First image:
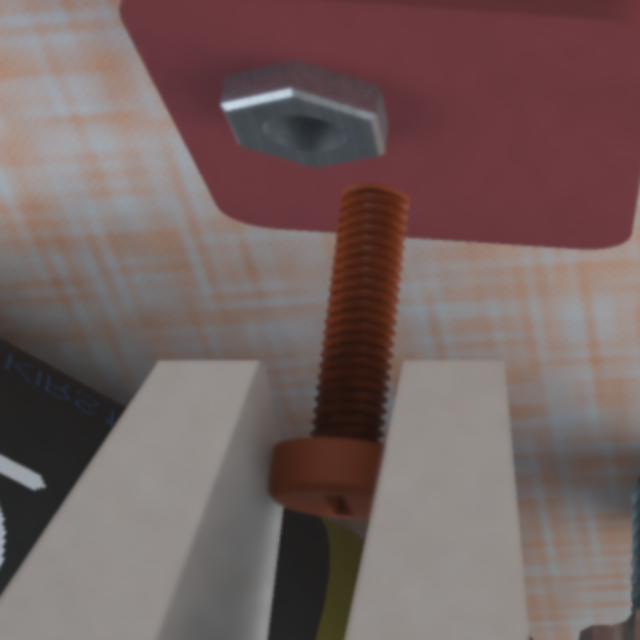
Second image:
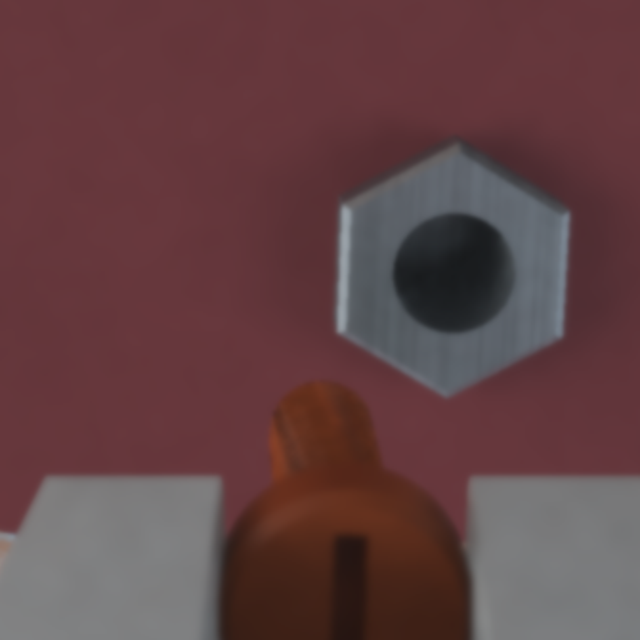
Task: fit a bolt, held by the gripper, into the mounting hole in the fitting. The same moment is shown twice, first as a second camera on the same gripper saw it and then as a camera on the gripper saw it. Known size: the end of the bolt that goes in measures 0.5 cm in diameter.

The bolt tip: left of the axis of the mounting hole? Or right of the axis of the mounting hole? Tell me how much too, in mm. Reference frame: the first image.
5.8 mm right
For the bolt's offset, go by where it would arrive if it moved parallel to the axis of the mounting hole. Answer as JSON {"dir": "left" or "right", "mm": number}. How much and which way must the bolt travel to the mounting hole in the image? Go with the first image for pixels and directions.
{"dir": "left", "mm": 5.8}
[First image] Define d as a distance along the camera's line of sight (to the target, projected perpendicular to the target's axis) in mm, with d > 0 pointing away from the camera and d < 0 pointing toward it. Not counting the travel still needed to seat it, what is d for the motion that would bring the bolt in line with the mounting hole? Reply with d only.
7.2
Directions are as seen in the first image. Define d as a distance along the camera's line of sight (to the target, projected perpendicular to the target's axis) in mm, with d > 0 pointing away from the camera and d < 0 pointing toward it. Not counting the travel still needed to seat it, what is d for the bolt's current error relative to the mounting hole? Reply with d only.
-7.2
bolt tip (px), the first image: (376, 195)
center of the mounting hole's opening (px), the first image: (304, 133)
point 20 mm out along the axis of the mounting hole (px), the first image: (269, 382)
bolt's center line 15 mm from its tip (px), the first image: (351, 397)
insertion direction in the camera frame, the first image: [0.06, -0.93, 0.36]
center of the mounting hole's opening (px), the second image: (454, 273)
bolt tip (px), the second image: (320, 428)
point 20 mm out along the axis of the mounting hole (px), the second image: (510, 383)
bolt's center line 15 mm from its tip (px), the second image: (337, 544)
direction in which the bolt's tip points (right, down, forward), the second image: [-0.06, -0.15, 0.99]
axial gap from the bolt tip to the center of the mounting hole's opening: 7.4 mm
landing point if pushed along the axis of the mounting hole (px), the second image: (314, 384)
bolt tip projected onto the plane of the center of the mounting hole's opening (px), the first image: (387, 104)
